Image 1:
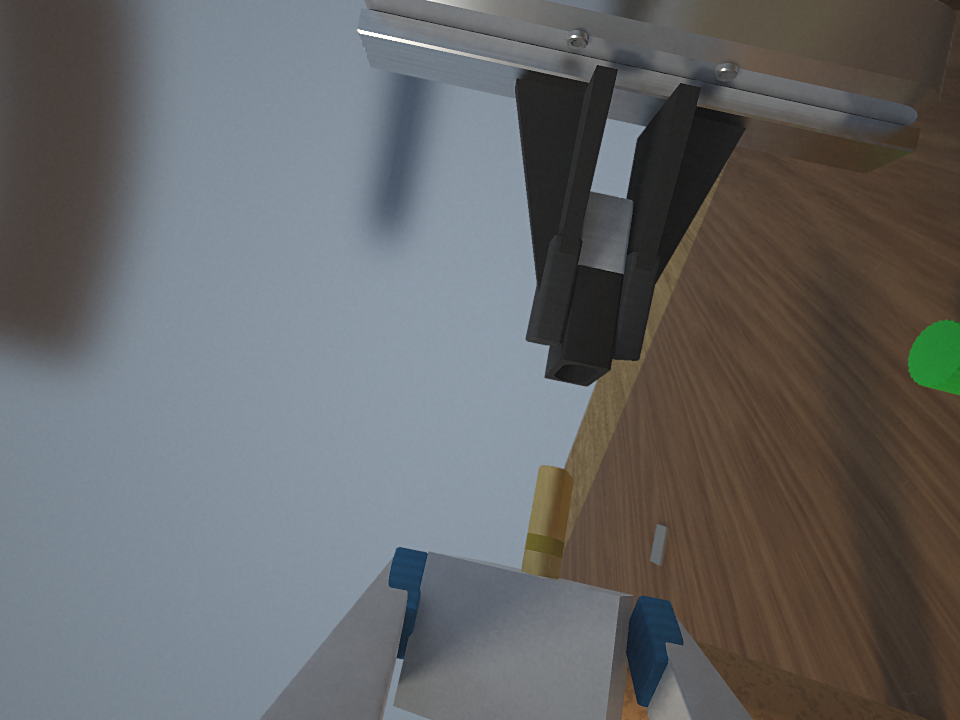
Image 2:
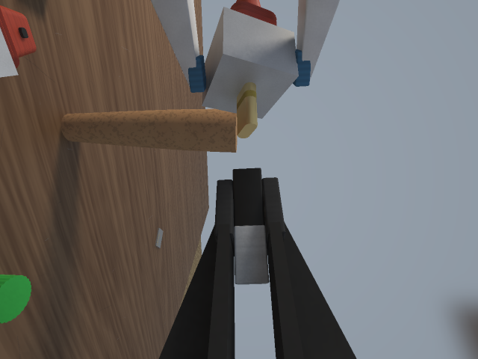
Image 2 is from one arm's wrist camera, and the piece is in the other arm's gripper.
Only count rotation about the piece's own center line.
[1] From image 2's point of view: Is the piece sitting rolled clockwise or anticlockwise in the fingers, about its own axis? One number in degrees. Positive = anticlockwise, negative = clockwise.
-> -24
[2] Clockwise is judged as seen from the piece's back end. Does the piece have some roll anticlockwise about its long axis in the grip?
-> yes
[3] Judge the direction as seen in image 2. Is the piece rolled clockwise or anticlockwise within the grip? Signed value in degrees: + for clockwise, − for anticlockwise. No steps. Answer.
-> 24
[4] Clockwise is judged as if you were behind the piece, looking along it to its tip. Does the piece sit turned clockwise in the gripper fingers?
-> no
